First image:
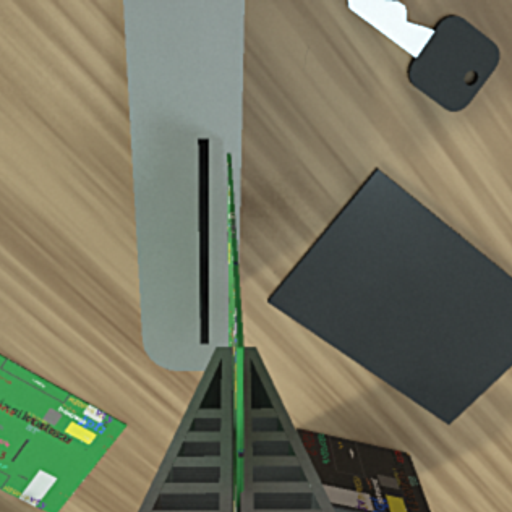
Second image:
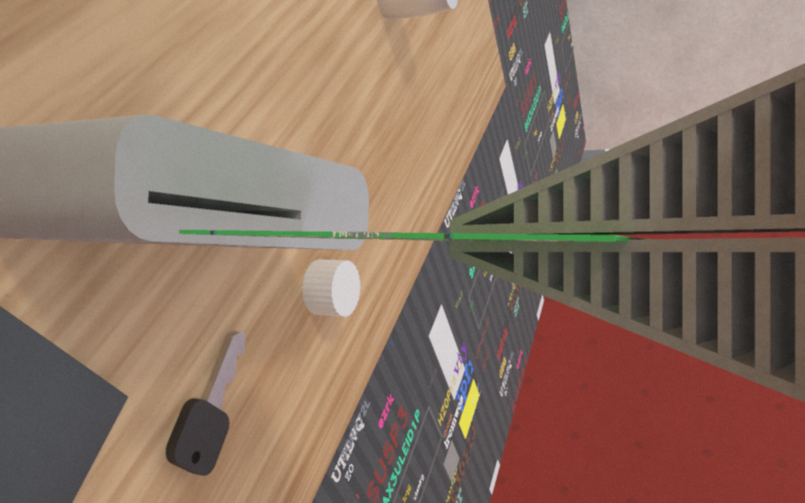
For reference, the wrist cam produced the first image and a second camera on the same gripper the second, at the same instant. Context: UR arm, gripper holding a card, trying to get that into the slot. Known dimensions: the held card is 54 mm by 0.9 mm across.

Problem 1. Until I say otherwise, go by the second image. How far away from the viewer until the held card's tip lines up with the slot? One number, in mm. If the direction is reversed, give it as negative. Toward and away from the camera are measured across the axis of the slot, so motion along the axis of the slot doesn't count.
0
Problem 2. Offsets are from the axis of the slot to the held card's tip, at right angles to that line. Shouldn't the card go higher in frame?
Yes
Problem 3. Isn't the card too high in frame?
No
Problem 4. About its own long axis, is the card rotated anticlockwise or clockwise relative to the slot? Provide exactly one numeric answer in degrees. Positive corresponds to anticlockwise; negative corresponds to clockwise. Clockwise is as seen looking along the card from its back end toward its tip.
+1
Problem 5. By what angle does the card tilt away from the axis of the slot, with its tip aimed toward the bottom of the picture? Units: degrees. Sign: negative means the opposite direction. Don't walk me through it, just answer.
0
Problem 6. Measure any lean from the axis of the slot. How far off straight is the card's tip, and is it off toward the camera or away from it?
2°, away from the camera
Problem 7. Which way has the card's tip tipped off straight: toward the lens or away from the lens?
Away from the lens, by 2°.
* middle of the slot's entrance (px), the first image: [204, 249]
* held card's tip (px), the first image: [229, 262]
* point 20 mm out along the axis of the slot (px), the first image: [202, 281]
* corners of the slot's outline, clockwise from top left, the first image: [198, 138], [208, 138], [209, 344], [199, 344]
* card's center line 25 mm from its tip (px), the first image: [232, 310]
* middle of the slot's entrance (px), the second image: [236, 207]
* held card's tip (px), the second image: [264, 234]
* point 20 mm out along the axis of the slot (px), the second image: [305, 206]
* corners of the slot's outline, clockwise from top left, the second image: [148, 190], [301, 210], [301, 219], [148, 203]
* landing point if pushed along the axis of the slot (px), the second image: [235, 234]
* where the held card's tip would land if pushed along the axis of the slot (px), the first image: [229, 249]
